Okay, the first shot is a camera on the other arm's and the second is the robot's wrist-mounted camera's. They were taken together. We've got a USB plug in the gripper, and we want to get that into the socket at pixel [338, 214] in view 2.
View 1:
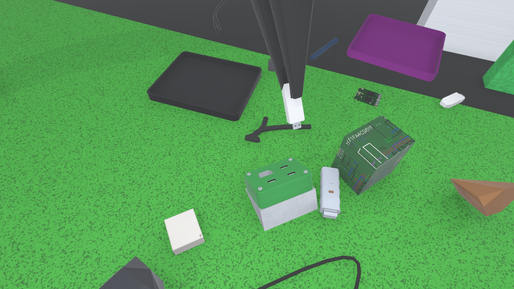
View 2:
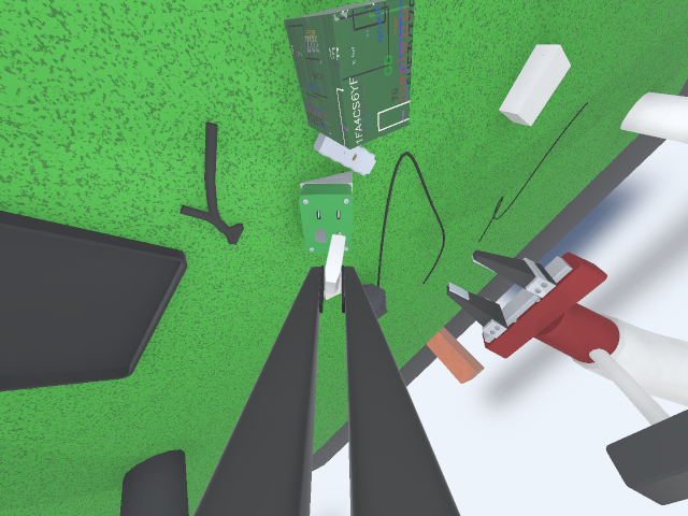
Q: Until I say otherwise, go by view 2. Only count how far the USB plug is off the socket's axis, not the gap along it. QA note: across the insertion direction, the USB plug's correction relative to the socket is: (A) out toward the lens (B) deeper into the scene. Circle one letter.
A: B
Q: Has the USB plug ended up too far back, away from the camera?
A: No
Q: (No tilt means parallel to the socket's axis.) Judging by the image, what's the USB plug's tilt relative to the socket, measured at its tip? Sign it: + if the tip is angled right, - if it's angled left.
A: 7°
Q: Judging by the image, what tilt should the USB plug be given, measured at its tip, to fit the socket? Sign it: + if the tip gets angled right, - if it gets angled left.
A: -7°
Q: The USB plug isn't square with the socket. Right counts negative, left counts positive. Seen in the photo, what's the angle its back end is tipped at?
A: 7°
